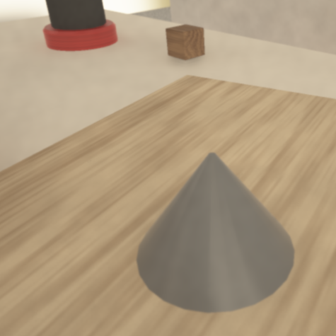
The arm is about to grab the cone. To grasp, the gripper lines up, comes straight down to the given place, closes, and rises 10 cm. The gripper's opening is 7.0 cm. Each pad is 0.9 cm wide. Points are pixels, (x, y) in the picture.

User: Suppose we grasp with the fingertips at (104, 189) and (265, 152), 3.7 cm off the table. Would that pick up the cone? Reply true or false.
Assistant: false
